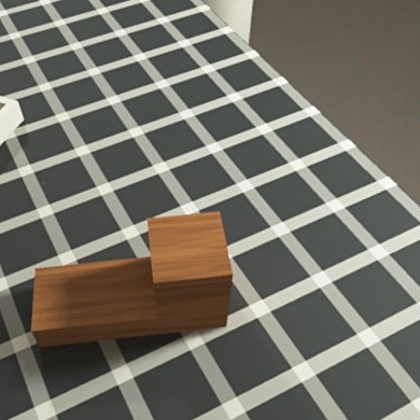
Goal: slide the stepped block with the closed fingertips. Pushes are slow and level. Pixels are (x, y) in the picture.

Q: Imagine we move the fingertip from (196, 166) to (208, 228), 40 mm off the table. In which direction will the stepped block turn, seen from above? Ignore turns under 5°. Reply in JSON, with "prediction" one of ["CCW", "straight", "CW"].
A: {"prediction": "CW"}
